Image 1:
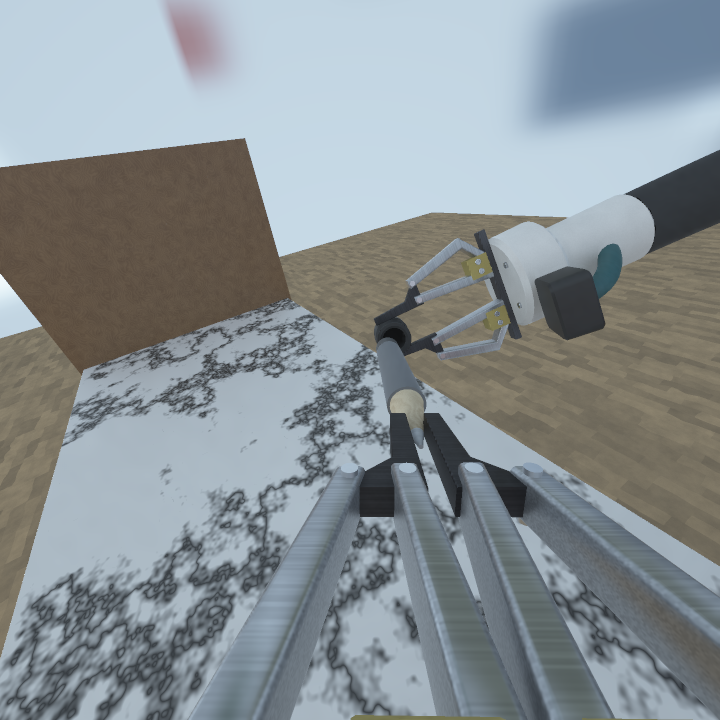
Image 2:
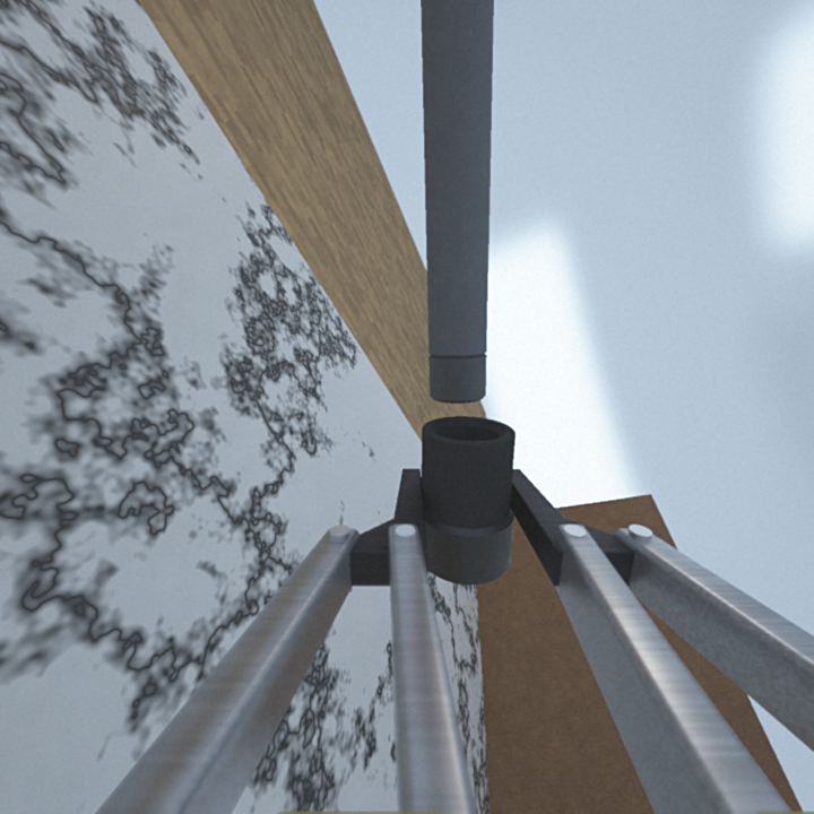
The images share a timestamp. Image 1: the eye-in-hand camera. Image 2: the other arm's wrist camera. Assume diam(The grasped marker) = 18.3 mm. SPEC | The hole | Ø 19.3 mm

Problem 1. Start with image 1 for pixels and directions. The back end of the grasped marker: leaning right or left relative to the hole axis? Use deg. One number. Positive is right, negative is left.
1
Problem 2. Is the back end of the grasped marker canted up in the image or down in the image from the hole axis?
down
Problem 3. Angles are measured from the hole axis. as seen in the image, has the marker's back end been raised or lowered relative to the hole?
it's been lowered.
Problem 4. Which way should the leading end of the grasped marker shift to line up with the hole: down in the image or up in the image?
up
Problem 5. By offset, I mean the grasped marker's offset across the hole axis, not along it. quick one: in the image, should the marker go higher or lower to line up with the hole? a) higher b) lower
a
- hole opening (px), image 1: (394, 339)
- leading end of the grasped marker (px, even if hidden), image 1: (387, 348)
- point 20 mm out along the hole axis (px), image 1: (396, 344)
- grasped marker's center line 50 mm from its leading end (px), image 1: (393, 366)
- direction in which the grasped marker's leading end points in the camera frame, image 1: [0.00, -0.28, 0.96]
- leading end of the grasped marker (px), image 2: (457, 397)
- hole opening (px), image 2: (468, 428)
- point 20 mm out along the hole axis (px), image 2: (470, 363)
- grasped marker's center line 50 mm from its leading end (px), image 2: (457, 230)
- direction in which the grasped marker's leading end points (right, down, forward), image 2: [0.04, 0.97, 0.25]
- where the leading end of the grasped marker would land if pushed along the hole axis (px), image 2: (456, 420)
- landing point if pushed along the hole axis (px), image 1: (386, 346)
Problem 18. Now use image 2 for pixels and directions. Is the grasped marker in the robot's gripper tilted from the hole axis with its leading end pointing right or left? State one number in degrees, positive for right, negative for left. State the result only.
2
